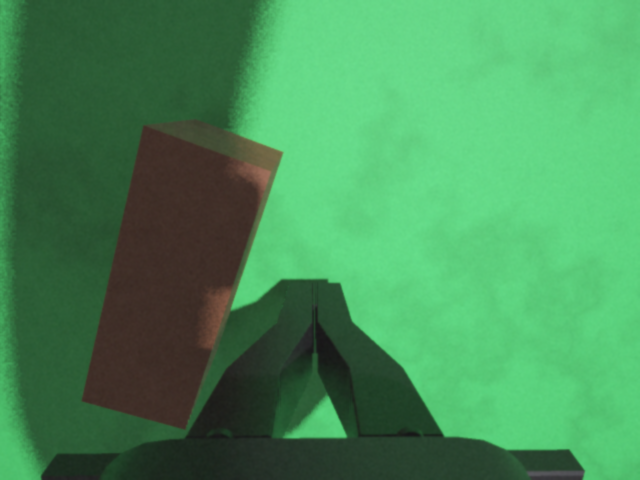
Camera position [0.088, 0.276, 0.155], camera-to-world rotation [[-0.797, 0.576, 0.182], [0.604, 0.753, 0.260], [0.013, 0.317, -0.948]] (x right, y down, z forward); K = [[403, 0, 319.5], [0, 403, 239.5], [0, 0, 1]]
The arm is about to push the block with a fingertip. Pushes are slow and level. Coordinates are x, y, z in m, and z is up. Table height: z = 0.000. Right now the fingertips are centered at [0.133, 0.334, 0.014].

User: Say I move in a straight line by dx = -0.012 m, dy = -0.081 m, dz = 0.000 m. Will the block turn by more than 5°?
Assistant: Yes

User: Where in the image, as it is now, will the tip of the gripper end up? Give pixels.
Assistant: [196, 111]

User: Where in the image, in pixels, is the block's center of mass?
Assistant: [190, 266]

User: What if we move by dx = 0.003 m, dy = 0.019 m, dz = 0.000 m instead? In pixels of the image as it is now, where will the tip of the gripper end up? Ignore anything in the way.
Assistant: [337, 343]
